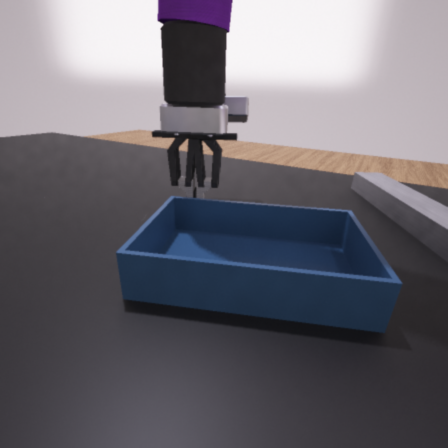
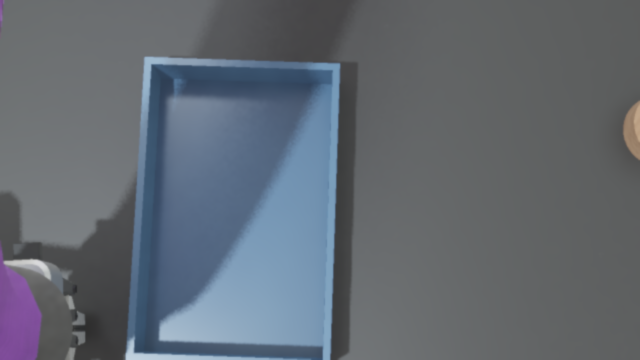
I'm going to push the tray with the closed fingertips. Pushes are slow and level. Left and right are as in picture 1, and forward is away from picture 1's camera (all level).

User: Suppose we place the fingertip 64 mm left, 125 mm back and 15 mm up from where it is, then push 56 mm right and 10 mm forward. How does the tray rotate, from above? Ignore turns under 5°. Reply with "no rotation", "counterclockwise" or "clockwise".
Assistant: no rotation
